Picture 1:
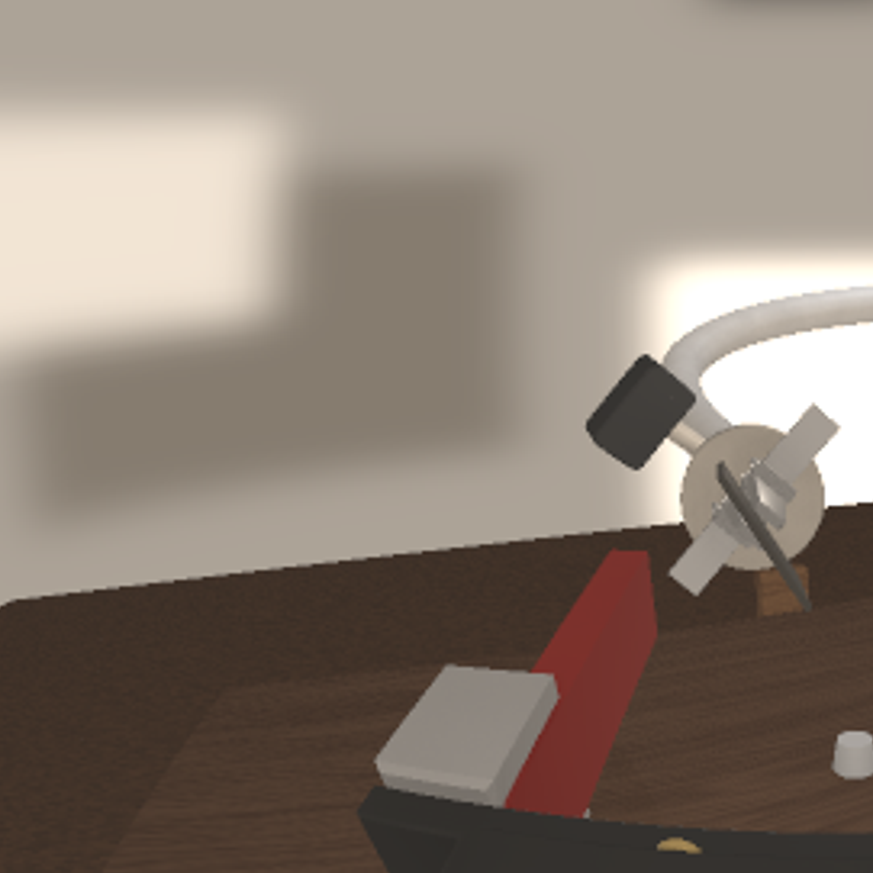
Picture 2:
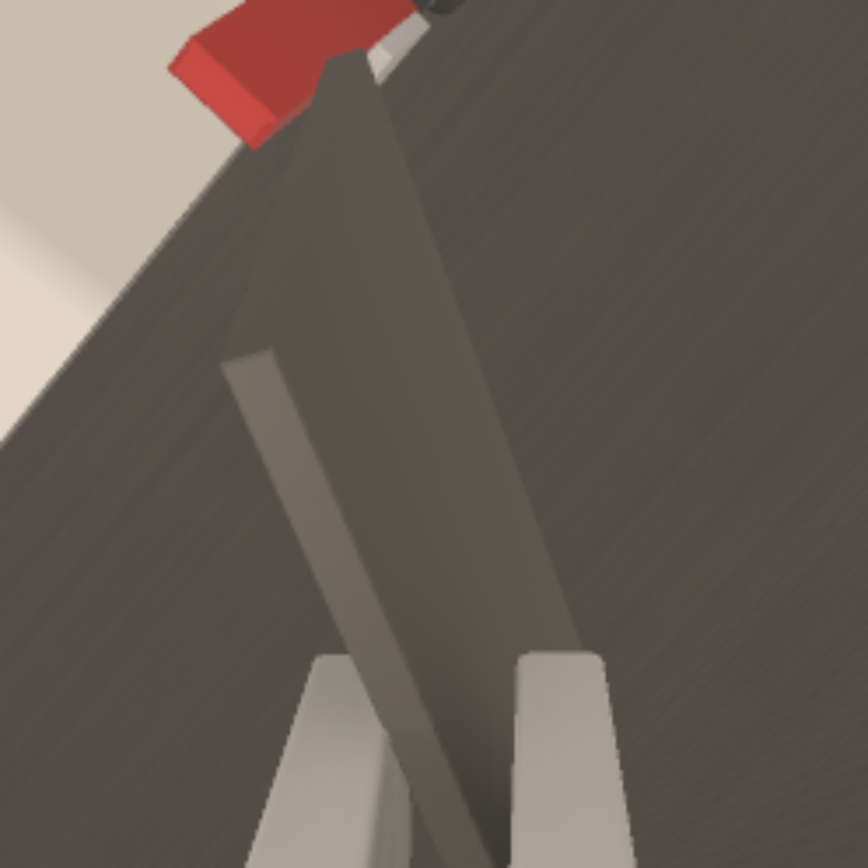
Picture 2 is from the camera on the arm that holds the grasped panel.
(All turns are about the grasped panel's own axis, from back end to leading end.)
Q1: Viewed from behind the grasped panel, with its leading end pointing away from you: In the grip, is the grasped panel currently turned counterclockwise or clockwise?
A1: counterclockwise

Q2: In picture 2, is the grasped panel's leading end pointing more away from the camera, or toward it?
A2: away

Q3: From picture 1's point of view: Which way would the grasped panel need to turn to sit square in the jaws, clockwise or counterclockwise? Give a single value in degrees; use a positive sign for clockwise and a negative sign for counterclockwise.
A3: -17

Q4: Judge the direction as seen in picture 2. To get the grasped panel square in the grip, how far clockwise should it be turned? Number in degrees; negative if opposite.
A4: 17

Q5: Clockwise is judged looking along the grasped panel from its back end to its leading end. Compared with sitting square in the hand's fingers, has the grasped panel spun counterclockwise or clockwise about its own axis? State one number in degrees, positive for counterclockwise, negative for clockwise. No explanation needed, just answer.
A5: 17
